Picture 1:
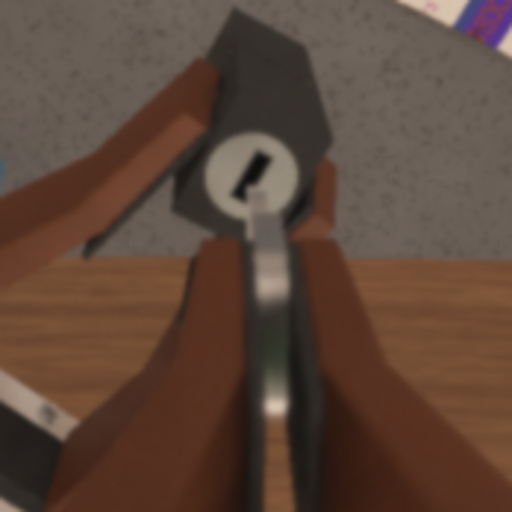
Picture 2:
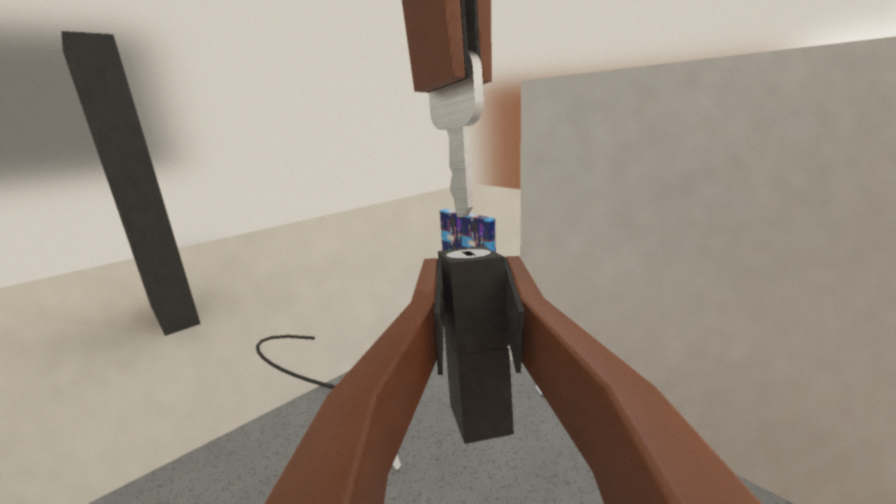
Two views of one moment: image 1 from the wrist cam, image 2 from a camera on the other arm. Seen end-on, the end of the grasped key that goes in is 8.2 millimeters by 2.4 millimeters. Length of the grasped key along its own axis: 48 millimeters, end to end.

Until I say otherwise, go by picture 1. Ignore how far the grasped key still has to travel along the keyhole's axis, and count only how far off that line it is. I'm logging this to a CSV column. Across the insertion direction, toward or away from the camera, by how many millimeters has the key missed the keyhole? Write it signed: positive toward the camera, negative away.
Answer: 1.7
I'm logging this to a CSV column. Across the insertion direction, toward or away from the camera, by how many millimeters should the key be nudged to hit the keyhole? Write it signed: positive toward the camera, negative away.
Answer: -1.7
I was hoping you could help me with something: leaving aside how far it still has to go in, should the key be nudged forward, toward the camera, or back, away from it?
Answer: back
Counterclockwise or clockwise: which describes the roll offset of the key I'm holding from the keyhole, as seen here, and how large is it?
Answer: Counterclockwise, 28.9°.
